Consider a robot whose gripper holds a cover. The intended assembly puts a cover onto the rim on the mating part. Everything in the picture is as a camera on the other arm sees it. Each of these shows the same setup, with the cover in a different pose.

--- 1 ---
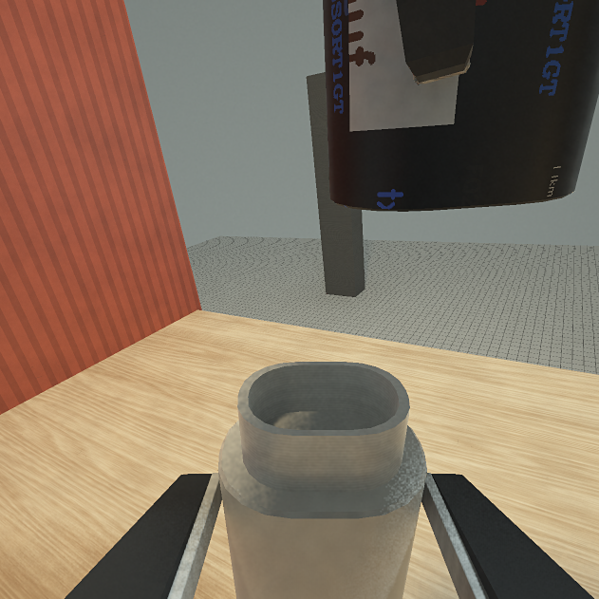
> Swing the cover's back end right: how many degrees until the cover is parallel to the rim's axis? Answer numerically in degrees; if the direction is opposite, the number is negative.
3
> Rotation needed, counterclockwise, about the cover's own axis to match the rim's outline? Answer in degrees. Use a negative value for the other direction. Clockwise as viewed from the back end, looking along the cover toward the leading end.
0
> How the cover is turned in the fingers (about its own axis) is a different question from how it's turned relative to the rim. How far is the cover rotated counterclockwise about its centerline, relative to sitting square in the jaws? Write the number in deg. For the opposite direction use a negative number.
19
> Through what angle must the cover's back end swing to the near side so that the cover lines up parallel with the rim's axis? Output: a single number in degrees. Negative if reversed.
-2
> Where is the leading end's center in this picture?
(442, 192)
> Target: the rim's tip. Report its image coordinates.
(322, 393)
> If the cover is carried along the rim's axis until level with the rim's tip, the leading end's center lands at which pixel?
(415, 367)

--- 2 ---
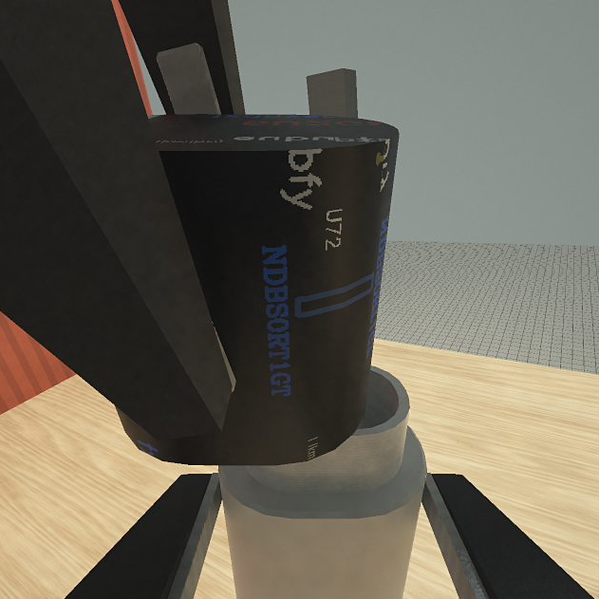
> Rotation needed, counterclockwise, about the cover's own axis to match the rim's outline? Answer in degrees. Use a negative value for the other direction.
0
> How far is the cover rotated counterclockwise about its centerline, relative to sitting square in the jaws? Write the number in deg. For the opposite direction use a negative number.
0
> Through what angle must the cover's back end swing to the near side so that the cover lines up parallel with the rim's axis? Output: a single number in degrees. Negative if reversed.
-8
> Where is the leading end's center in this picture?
(248, 390)
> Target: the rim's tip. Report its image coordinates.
(322, 393)
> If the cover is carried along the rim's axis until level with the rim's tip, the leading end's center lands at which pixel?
(250, 420)

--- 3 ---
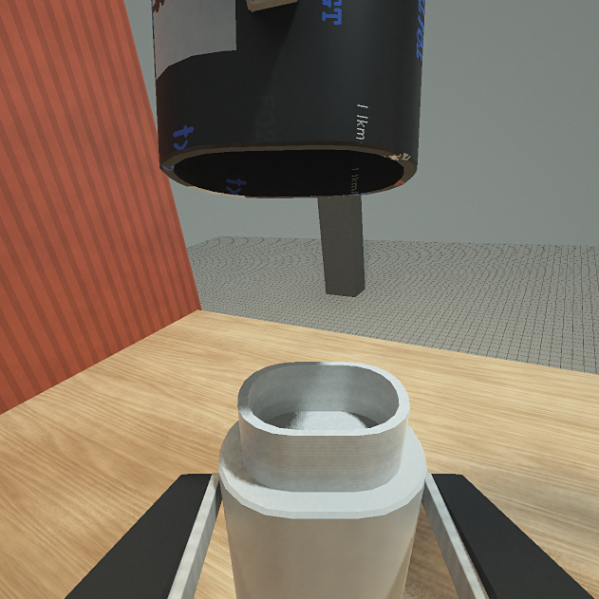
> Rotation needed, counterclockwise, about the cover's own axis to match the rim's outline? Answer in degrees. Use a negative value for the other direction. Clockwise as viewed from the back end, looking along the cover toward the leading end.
5
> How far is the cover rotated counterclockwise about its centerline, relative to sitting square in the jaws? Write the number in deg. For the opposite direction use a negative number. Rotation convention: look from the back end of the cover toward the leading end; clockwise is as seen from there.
-5
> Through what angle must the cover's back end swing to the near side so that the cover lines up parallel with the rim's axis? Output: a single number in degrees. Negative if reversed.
19
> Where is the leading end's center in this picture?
(289, 178)
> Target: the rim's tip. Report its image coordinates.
(322, 393)
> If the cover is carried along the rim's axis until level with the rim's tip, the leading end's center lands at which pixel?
(293, 380)

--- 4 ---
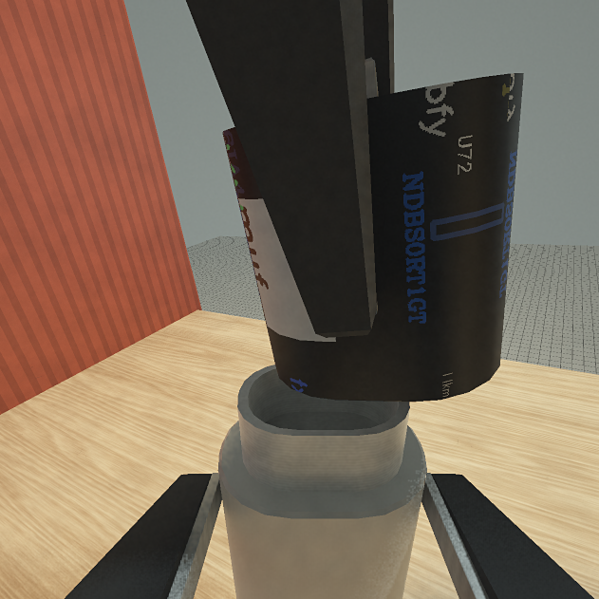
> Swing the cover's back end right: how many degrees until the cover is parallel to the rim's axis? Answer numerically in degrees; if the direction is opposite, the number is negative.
9
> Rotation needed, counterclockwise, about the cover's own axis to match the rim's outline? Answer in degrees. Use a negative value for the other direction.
15
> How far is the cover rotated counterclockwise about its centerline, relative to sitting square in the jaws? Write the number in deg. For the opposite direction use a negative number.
0
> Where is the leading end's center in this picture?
(381, 351)
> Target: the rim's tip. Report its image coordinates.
(322, 393)
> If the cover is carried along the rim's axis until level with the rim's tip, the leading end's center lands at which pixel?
(377, 393)

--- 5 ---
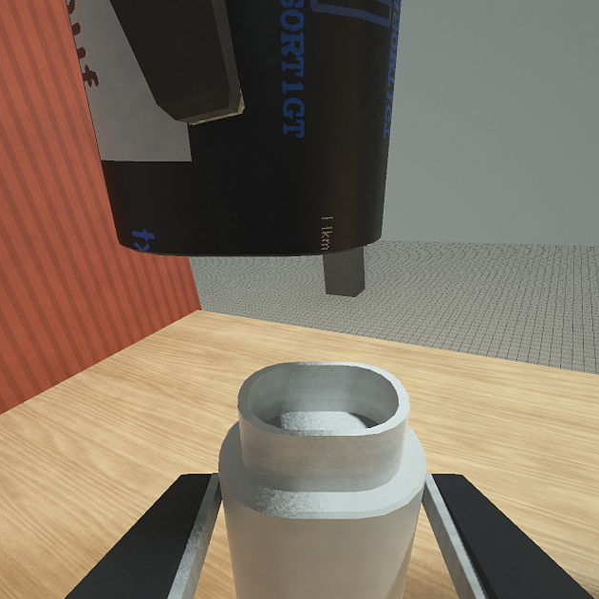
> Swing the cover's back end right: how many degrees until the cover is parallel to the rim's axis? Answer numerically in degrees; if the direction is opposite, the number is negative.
0
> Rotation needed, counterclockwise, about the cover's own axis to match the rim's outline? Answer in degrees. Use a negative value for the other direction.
0
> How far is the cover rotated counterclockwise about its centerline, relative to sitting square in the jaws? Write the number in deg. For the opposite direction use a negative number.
0
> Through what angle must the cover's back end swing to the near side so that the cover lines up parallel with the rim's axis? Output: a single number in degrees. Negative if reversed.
1
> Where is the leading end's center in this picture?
(254, 232)
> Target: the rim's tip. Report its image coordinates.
(322, 393)
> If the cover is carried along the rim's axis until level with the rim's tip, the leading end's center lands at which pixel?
(264, 395)

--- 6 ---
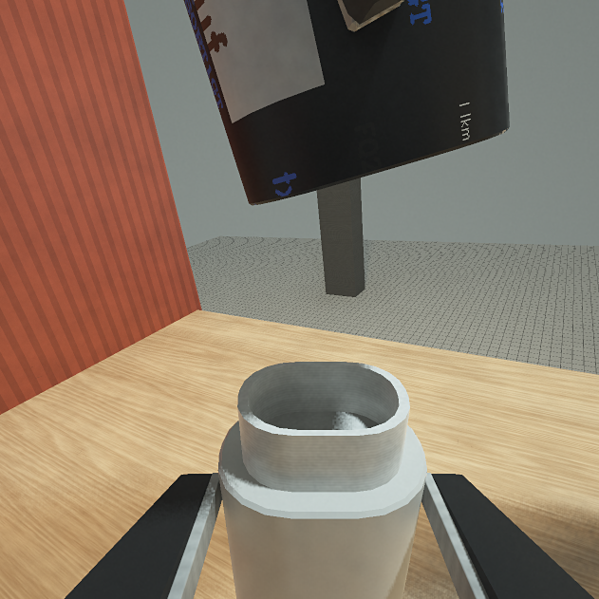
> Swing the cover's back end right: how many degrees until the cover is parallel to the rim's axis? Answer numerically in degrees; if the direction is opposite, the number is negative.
16
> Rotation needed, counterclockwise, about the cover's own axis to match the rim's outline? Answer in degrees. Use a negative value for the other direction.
3
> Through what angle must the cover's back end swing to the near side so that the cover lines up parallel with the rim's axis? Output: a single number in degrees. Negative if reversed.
1
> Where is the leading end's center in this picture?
(369, 169)
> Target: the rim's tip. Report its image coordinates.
(322, 393)
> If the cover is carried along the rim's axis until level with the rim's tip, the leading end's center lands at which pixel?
(354, 381)

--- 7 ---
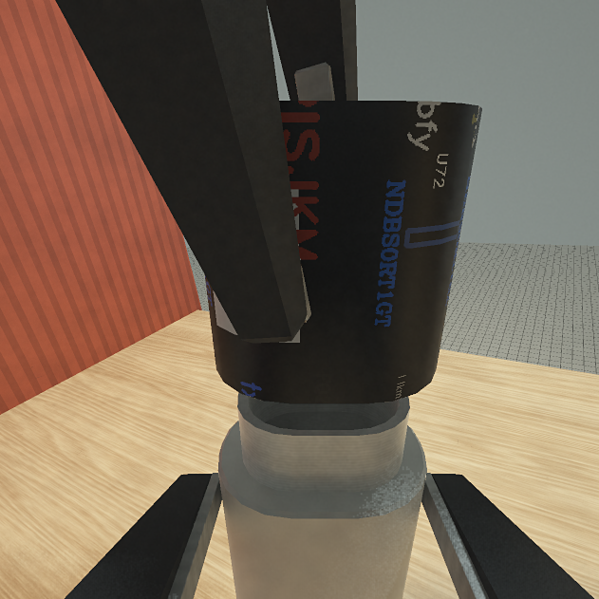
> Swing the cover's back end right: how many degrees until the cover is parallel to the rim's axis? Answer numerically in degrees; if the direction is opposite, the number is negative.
0
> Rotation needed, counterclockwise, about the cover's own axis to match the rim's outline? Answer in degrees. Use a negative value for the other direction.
0
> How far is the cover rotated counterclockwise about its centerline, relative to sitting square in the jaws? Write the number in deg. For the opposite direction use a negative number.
16
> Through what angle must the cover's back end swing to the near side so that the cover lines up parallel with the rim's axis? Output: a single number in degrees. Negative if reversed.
0
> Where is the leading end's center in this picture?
(324, 355)
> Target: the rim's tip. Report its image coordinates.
(322, 393)
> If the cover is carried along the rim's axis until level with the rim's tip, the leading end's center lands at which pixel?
(324, 392)

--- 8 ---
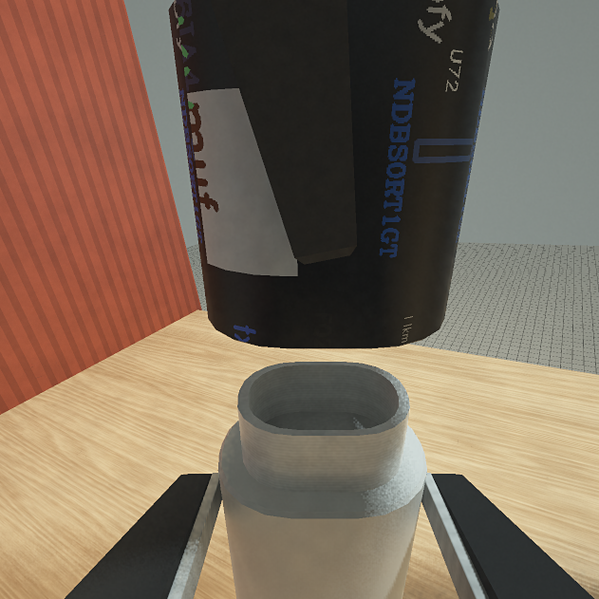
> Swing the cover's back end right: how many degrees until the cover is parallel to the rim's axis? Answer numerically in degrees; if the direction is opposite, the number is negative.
0
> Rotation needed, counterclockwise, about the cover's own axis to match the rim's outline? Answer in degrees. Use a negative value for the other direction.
0
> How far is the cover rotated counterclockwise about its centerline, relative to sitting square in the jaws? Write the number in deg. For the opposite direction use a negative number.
0
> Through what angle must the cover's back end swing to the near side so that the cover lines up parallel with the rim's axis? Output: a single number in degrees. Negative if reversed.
0
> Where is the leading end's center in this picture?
(324, 307)
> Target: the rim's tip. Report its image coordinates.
(322, 393)
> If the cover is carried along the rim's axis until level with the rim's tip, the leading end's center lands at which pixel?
(322, 393)
